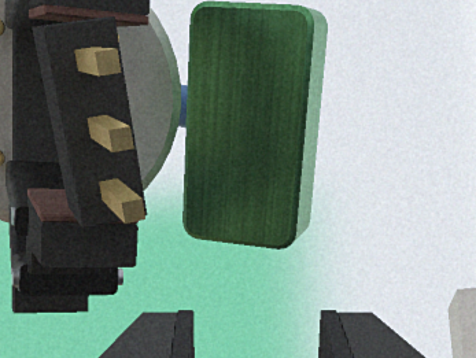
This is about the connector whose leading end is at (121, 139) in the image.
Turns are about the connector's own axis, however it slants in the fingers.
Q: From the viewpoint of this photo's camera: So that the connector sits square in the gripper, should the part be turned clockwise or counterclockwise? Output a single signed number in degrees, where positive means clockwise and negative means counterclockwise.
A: 12.6

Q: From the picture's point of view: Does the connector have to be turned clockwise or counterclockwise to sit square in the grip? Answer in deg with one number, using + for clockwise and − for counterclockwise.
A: 12.6
